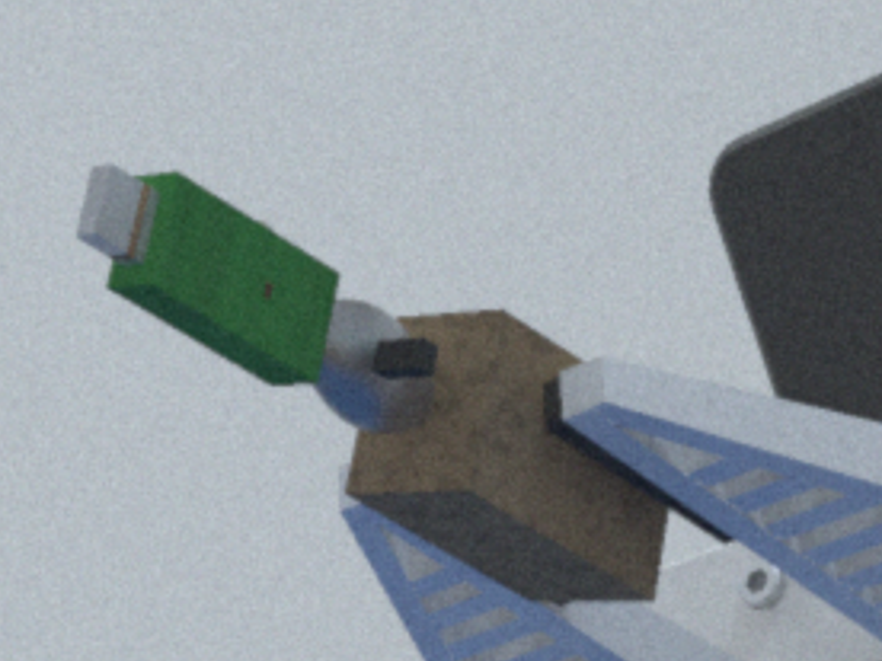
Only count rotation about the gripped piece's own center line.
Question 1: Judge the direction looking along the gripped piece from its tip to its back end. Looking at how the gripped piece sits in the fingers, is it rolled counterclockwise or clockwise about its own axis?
Clockwise
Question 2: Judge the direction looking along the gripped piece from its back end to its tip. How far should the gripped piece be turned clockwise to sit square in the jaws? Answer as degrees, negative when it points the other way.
17
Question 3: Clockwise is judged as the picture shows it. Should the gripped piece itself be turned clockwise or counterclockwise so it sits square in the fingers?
Counterclockwise
